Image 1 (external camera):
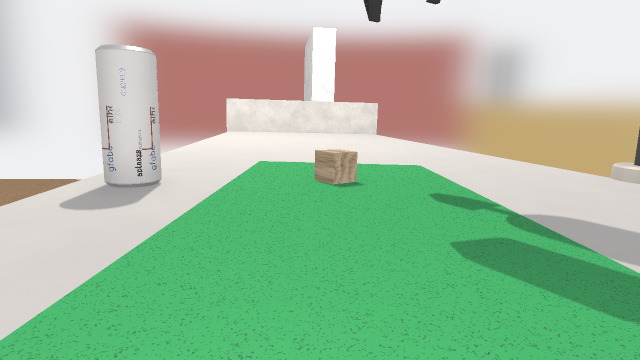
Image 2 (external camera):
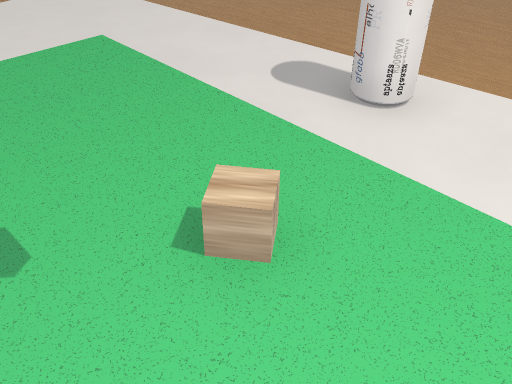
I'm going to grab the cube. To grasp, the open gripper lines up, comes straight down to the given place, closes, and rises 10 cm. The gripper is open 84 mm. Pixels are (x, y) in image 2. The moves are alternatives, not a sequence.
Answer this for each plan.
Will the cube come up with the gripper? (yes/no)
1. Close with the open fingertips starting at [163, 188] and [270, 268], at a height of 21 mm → no
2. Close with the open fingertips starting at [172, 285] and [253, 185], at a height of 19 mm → yes
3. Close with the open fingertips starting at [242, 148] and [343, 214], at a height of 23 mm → no
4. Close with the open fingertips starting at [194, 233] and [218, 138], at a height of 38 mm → no
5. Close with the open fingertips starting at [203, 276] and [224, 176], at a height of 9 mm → yes
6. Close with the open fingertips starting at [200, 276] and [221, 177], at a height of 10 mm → yes
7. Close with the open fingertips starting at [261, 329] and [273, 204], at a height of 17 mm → no
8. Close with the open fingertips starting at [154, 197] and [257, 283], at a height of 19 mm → no
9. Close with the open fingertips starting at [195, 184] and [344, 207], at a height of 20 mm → yes
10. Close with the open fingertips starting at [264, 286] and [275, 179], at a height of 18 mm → yes
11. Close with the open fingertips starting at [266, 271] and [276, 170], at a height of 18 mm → yes
